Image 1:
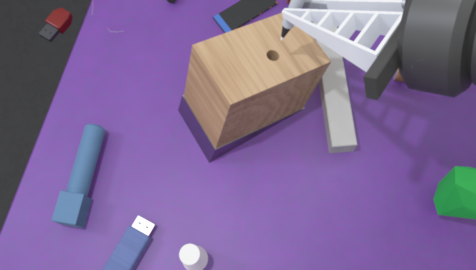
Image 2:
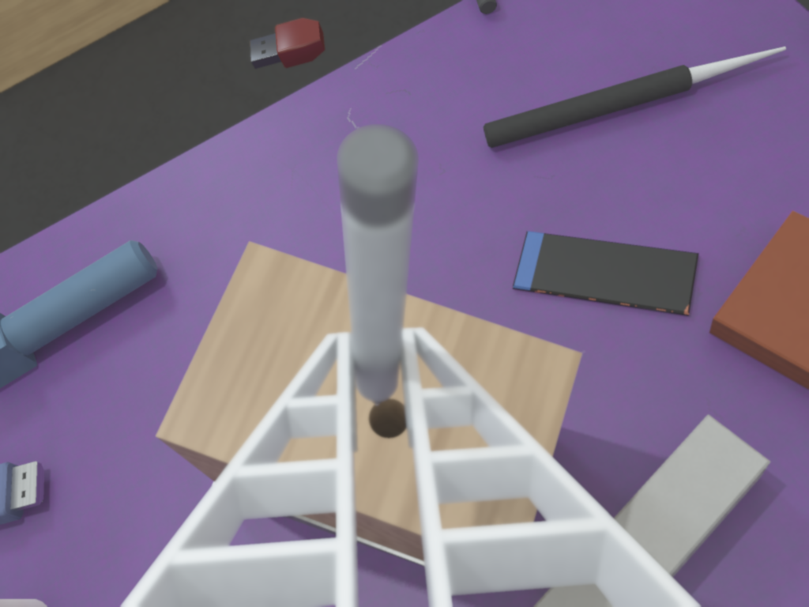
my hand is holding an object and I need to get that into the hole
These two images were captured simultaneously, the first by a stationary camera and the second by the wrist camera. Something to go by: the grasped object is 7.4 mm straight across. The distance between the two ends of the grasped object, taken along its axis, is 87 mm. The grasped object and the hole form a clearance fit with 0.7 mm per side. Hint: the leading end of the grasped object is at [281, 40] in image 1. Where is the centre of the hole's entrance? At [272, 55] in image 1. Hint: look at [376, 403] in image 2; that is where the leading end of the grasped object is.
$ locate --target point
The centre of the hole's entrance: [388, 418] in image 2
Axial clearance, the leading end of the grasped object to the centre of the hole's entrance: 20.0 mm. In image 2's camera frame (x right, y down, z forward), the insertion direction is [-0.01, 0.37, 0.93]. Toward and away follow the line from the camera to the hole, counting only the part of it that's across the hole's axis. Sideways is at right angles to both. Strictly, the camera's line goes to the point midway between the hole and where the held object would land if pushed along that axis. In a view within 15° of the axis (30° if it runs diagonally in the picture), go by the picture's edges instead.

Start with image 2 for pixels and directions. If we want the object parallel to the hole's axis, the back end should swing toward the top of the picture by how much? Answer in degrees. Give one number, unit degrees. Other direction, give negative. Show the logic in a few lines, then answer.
Leading end at [376, 403]
50 mm back along its center line: [377, 305]
If it were straight, that would be at [369, 308]
The difference has a component of 2.4 px toward the top of the picture
At about 6.97 px/mm, that's 2.4 / 6.97 = 0.3 mm
Its back end leans asin(0.3 / 50) = 0° that way
=> 0
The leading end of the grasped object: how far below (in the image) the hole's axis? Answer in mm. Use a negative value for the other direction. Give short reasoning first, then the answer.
Leading end at [376, 403], hole at [388, 418]
Gap along the axis ≈ 20.0 mm
Pushed straight in, it lands at [378, 427]
Its miss has a component of 8.8 px toward the bottom of the picture
Scale that way ≈ 4.57 px/mm
Offset = 8.8 / 4.57 = 1.9 mm
=> +1.9
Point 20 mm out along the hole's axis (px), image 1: [280, 36]
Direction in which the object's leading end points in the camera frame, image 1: [-0.19, 0.47, 0.86]
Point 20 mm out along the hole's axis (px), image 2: [388, 393]
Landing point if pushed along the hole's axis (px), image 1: [273, 59]
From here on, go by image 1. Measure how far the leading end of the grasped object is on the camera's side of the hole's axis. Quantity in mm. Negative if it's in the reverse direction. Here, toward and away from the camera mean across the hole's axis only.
+2.7
